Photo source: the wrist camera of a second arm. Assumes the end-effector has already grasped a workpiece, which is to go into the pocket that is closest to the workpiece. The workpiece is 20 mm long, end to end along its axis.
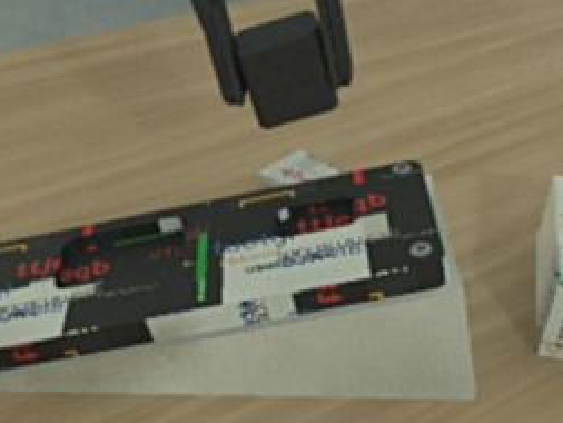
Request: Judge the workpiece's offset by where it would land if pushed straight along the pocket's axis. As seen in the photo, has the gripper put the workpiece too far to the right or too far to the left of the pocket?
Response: It has put it too far to the right.
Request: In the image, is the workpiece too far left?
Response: No
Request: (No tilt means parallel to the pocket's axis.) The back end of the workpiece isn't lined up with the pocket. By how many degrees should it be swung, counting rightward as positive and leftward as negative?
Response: +3°
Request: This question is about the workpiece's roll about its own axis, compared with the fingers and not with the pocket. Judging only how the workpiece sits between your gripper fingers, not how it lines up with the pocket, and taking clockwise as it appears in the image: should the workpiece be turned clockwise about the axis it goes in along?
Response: Yes
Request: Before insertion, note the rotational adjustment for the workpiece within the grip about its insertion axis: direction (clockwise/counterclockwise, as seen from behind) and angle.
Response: Clockwise, 9°
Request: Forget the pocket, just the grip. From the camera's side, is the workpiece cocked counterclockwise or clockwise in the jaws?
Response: counterclockwise
